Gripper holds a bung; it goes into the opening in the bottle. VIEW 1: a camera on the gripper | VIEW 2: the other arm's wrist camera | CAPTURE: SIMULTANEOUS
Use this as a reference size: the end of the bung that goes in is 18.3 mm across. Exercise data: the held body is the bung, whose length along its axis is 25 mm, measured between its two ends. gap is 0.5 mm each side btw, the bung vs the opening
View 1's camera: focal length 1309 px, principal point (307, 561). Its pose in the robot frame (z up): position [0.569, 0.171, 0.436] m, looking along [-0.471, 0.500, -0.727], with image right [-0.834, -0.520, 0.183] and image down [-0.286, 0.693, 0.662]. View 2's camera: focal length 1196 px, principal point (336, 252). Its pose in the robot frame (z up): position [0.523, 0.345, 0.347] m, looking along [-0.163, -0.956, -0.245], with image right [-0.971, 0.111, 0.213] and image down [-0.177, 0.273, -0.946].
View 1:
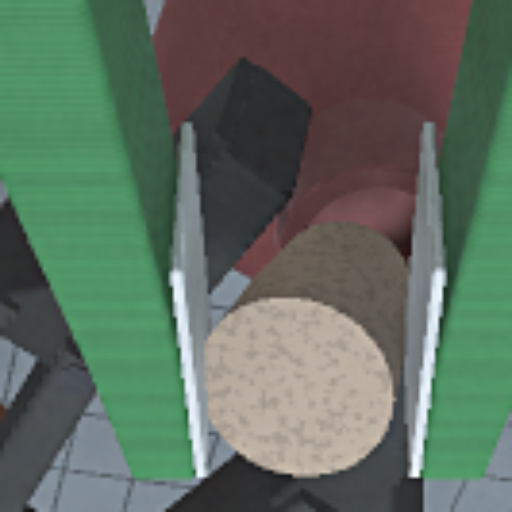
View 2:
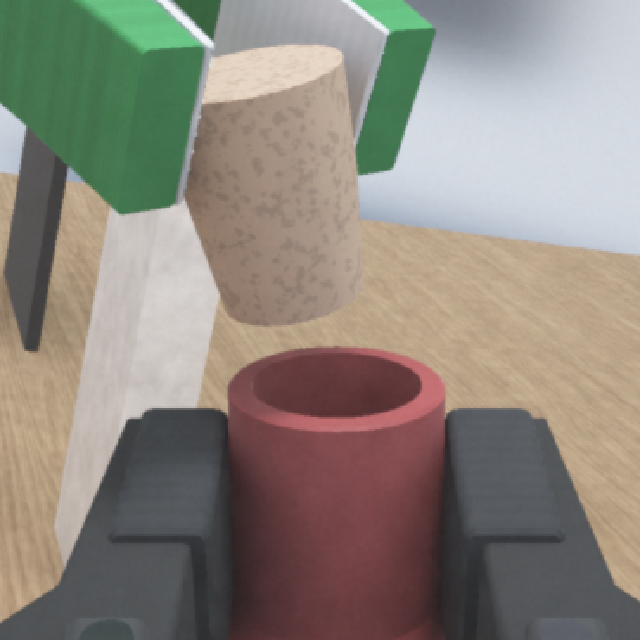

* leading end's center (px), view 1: (343, 287)
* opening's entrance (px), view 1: (376, 266)
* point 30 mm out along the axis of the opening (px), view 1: (389, 384)
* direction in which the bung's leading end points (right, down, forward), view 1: [0.21, -0.57, 0.79]
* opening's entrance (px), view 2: (336, 383)
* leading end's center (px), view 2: (293, 292)
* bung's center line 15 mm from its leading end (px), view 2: (267, 164)
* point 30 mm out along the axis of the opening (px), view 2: (336, 118)
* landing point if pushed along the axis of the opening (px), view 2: (294, 386)
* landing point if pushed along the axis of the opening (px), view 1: (341, 249)
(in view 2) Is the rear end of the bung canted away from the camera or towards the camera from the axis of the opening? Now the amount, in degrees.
7° towards
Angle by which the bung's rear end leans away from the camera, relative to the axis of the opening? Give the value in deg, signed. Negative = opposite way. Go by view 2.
-7
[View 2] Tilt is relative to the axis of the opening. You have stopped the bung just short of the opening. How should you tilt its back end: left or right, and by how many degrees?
Right, 10°
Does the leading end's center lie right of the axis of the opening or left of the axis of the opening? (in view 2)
left
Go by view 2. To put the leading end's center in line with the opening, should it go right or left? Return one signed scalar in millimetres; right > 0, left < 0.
4.7
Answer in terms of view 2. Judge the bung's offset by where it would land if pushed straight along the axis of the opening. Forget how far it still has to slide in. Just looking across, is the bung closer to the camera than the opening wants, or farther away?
closer
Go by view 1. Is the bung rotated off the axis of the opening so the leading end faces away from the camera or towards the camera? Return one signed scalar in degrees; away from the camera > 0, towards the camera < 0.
1
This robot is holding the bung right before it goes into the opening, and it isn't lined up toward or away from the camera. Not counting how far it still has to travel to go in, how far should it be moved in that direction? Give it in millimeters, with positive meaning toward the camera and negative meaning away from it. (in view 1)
-2.6 mm
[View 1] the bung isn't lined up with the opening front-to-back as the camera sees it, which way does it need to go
back, away from the camera
